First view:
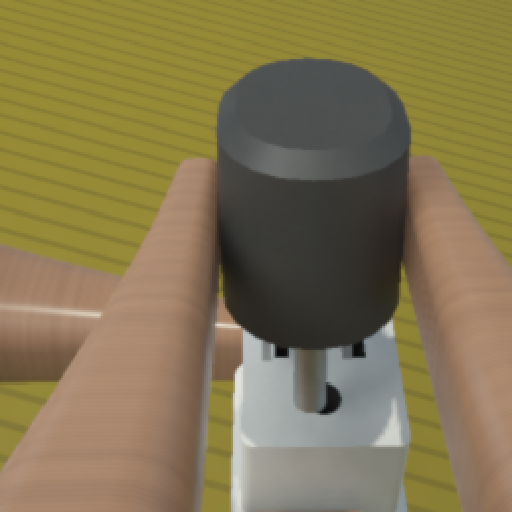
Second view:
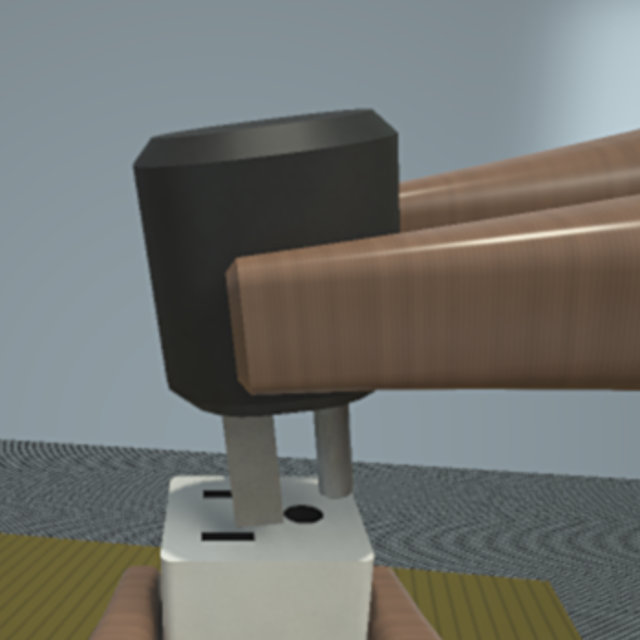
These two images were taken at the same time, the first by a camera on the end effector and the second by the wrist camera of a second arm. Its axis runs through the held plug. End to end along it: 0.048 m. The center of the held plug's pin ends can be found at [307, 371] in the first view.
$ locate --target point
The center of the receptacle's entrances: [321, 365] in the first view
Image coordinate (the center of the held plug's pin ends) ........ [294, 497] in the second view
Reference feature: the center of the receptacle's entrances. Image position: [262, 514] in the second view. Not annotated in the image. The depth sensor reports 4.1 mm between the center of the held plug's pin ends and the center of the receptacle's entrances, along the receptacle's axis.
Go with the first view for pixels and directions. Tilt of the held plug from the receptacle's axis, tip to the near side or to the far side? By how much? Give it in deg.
6.6° to the near side
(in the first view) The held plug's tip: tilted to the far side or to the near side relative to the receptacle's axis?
Near side
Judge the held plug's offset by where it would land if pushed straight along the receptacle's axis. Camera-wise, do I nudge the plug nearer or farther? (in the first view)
farther
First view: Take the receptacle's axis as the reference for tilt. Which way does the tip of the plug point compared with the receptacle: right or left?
Right
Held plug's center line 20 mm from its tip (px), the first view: [309, 269]
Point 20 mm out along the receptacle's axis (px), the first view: [328, 279]
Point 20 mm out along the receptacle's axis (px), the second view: [266, 382]
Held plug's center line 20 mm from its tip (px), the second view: [282, 361]
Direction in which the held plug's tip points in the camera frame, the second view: [0.12, 0.90, 0.41]
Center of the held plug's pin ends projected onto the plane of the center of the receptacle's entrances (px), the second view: [293, 522]
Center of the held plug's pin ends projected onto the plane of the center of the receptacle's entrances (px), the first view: [306, 388]
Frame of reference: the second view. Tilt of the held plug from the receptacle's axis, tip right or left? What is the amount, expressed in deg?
6.7° right
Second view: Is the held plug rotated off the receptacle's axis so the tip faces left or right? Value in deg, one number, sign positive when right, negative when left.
6.7
